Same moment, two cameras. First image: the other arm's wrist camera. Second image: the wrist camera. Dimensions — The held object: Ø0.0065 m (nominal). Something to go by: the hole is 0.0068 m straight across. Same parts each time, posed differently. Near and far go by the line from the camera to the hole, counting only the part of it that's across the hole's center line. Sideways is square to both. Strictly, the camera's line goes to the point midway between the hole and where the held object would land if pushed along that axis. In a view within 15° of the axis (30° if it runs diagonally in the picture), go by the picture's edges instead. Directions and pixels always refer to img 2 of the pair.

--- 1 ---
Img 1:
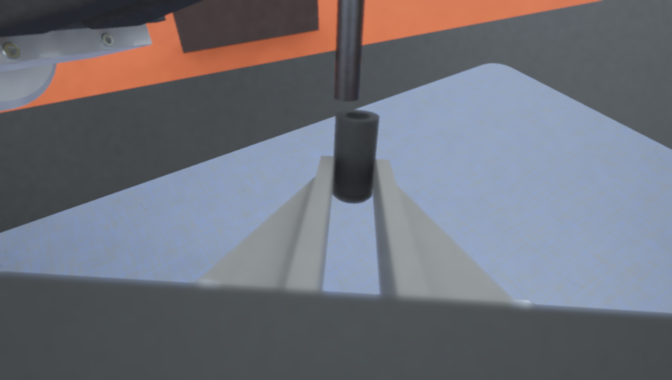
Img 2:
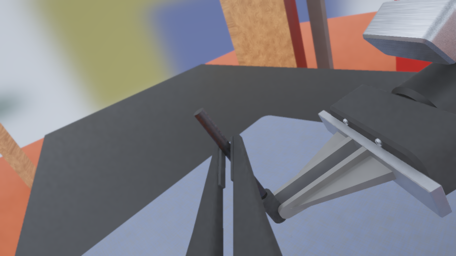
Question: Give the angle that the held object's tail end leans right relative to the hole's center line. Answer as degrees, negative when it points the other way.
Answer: 2
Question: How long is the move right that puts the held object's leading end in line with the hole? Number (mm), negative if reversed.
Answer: -0.2
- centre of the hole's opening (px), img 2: (263,195)
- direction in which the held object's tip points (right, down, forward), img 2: [0.55, 0.74, 0.38]
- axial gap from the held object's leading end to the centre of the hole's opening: 4.7 mm

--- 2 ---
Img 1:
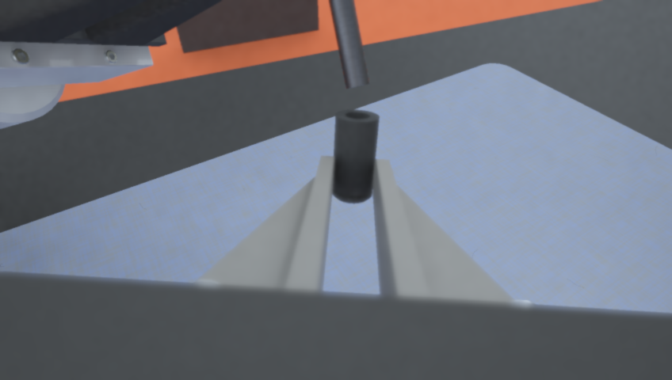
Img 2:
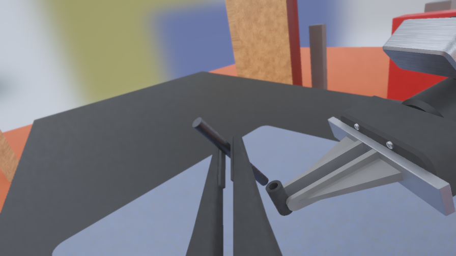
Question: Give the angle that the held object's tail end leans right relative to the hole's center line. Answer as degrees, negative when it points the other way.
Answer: -13
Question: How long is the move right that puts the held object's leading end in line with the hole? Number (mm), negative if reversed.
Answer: 3.8
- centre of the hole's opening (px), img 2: (273,186)
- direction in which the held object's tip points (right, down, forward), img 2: [0.60, 0.57, 0.56]
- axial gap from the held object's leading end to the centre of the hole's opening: 6.9 mm
